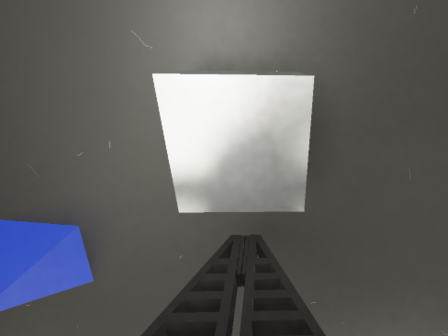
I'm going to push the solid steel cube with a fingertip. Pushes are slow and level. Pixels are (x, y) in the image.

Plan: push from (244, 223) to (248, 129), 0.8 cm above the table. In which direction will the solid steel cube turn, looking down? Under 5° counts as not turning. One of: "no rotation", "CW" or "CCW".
no rotation
